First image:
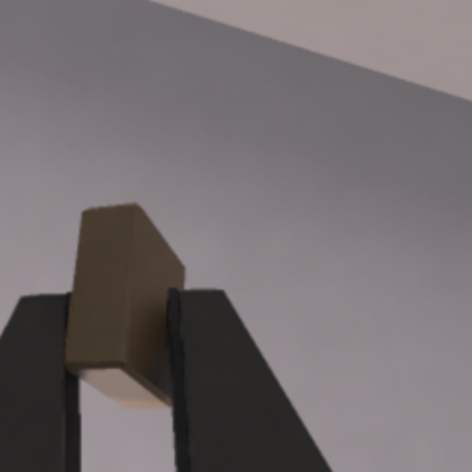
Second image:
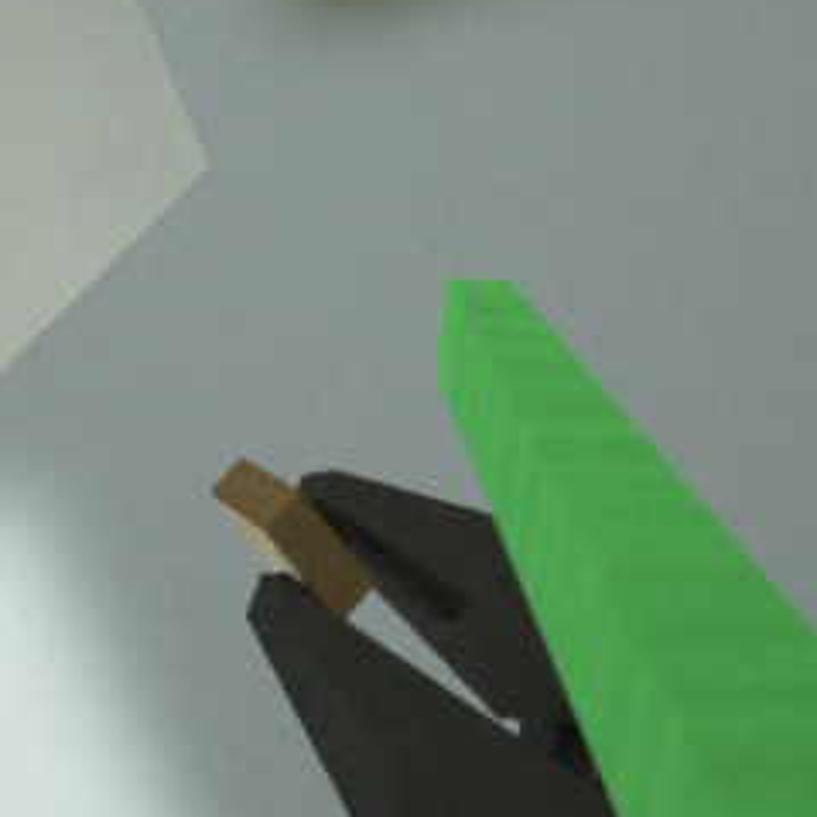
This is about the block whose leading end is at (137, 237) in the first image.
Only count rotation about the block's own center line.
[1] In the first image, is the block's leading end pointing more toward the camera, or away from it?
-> away

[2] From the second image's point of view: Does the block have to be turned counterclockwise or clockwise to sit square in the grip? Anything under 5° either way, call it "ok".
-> counterclockwise
